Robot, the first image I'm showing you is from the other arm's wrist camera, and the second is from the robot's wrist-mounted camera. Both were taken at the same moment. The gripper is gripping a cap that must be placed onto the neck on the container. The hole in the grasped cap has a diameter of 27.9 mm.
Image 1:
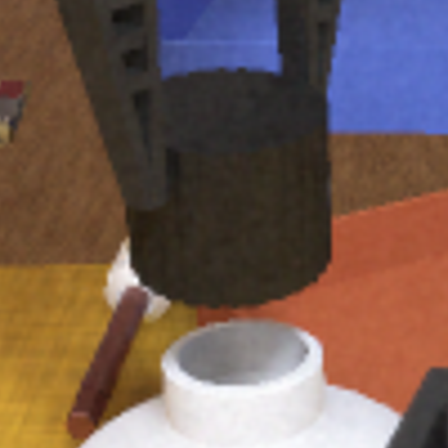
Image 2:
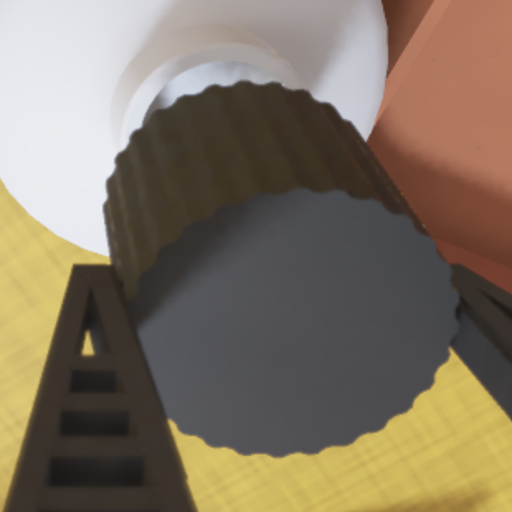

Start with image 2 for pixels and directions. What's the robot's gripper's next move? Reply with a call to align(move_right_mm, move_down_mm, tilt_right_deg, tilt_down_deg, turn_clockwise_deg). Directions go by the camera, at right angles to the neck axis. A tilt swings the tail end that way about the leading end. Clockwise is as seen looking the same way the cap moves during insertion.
align(2.6, -1.0, 4, -4, 0)
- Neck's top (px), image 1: (242, 354)
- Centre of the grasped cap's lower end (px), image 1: (231, 256)
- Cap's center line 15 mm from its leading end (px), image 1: (227, 171)
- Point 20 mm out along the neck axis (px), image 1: (236, 243)
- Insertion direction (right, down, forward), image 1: [0.01, 0.93, 0.36]
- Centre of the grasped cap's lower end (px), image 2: (237, 203)
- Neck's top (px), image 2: (219, 137)
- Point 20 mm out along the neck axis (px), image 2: (262, 199)
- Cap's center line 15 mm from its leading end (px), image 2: (264, 272)
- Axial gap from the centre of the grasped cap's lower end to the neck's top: 0.019 m
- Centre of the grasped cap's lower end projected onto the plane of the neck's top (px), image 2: (199, 144)
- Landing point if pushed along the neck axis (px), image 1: (237, 361)
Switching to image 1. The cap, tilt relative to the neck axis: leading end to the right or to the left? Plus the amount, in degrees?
Left, 1°
